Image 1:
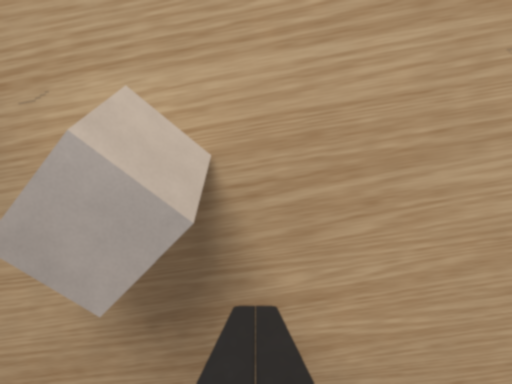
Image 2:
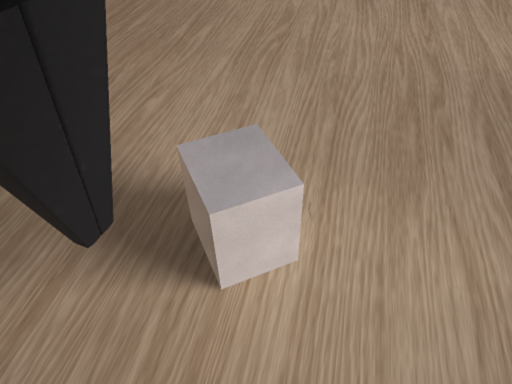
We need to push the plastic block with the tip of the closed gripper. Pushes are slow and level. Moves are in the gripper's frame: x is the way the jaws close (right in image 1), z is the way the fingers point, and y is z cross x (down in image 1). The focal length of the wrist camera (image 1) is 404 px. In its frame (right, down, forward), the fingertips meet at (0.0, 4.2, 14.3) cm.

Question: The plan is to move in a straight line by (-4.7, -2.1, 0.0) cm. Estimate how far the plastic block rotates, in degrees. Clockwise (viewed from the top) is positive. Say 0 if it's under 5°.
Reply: 26

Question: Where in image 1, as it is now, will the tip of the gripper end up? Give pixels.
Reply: (113, 263)

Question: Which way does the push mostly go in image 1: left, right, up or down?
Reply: left

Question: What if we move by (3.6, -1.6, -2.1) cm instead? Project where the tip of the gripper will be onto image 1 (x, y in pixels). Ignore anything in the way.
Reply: (377, 322)

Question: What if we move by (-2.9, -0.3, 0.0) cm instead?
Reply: (172, 305)

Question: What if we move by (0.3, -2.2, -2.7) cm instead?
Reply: (267, 319)
